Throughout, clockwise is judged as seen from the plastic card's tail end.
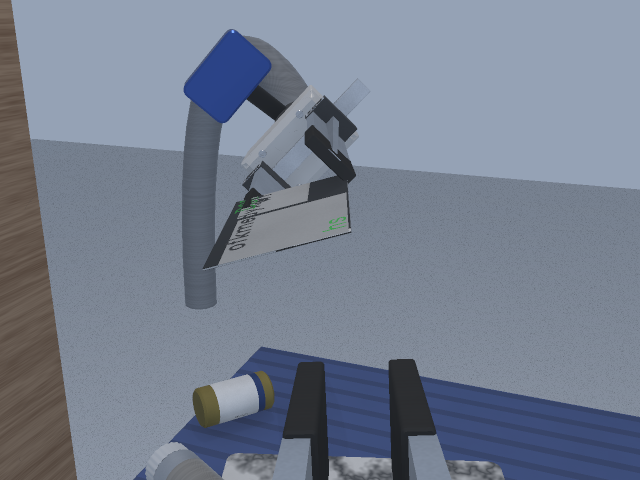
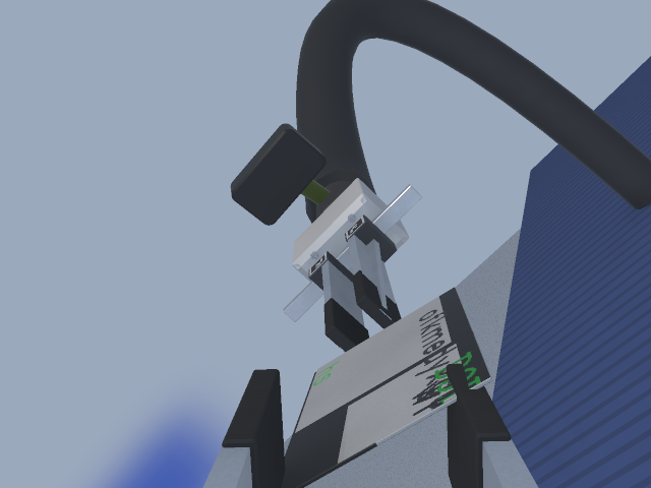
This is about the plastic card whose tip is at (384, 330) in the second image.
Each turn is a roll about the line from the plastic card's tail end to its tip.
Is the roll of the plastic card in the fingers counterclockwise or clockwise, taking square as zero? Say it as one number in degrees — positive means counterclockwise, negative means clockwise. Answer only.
31
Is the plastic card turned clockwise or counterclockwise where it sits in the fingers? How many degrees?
31 deg counterclockwise
